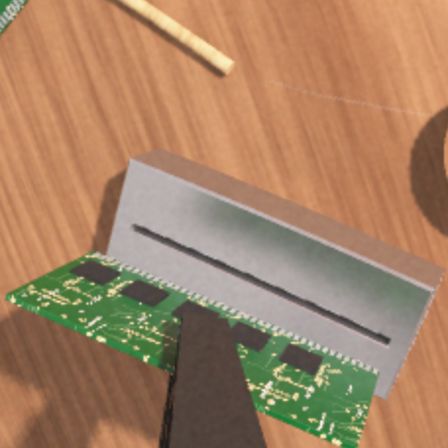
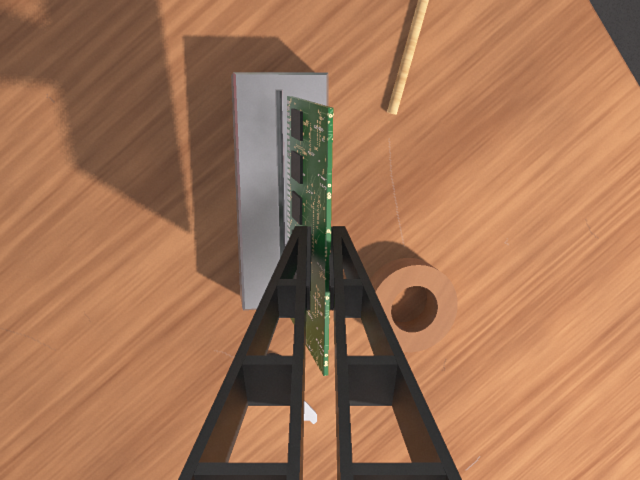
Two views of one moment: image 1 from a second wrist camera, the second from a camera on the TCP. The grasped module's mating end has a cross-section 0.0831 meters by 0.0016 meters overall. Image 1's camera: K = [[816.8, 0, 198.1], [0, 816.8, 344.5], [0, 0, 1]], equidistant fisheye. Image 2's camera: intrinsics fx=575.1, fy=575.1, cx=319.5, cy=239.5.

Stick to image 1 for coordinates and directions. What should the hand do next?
Tilt the grasped module's rear end 7° left and 4° down in the image, pivoting on its leading end. Move the grasped module 2.1 mm left and 0.6 mm up in the image. Then guide it straight in.
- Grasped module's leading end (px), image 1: [232, 310]
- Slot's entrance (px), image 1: [255, 282]
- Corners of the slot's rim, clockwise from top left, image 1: [136, 225], [386, 337], [383, 344], [134, 231]
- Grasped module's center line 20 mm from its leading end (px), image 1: [210, 332]
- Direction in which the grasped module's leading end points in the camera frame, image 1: [0.30, -0.30, 0.90]
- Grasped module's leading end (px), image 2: [289, 211]
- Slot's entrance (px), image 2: [281, 196]
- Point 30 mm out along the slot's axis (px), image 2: [291, 208]
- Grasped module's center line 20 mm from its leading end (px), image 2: [303, 226]
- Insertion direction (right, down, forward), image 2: [-0.19, -0.21, 0.96]
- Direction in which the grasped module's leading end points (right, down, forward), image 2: [-0.29, -0.30, 0.91]
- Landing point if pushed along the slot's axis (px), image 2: [281, 202]
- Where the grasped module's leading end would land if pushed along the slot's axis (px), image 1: [262, 285]

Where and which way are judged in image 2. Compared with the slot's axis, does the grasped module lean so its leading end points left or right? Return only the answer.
Left

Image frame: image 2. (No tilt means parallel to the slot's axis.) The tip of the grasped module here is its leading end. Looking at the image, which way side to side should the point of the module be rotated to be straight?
Right
